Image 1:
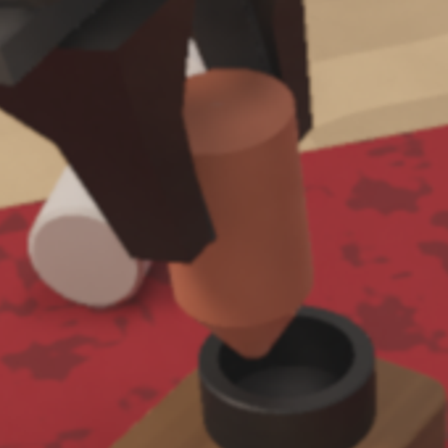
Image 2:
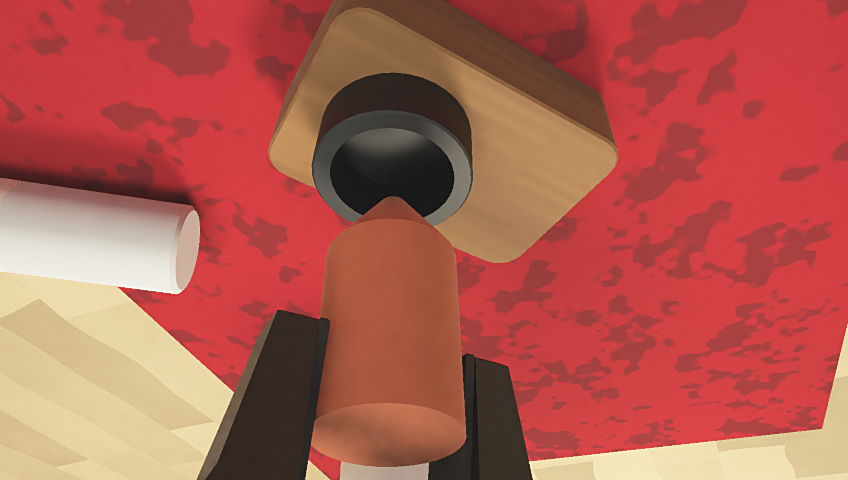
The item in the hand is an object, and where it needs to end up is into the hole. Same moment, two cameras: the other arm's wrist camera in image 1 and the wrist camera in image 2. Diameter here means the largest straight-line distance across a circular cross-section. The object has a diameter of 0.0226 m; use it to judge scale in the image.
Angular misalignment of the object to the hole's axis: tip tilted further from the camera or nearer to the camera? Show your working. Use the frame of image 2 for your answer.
If it were straight, the object would be seen about 44° from end-on
It's seen about 47° from end-on
Its tail end leans 47 - 44 = 3° further from the camera, so its tip points nearer to the camera
Answer: Nearer
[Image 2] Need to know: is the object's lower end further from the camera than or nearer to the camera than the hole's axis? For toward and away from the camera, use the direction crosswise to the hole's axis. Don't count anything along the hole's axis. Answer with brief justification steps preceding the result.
Image 2: tip at [393, 205], hole at [392, 178]
Image 1: tip at [254, 348], hole at [286, 355]
Let g be the gap along the axis, d the offset away from image 2's camera, and s the offset to the right in image 2
s ≈ 0.6 mm
In image 2 it looks 4.9 mm out along the axis: 0.66 g + 0.75 d = 4.9
In image 1 it looks -5.3 mm across the axis (right is positive): -0.98 d - 0.19 s = -5.3
Solving: g = 1.4 mm, d = 5.3 mm
Answer: Further
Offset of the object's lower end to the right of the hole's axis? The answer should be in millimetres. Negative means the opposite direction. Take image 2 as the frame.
0.6
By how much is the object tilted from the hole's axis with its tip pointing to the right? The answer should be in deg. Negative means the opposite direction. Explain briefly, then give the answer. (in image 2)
Tip at [393, 205]
30 mm back along its center line: [389, 343]
If it were straight, that would be at [380, 338]
The difference has a component of 9.3 px to the right
At about 6.37 px/mm, that's 9.3 / 6.37 = 1.5 mm
Its tail end leans asin(1.5 / 30) = 3° that way, so its tip points to the left
Answer: -3
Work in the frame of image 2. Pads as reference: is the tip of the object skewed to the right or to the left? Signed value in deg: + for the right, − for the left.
0
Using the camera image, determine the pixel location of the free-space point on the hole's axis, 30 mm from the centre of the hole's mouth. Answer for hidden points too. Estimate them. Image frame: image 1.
[276, 200]
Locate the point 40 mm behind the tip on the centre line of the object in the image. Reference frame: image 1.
[223, 141]
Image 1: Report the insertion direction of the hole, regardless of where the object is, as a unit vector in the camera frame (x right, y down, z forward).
[0.00, 0.70, 0.71]
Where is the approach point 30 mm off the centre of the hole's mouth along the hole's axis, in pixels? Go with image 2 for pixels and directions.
[379, 310]
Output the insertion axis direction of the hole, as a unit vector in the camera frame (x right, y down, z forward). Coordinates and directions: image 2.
[0.03, -0.73, 0.68]
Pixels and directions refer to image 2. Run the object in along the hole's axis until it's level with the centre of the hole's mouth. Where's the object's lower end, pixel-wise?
[393, 199]
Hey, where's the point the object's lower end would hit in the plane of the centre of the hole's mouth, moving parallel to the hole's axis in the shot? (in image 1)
[254, 355]
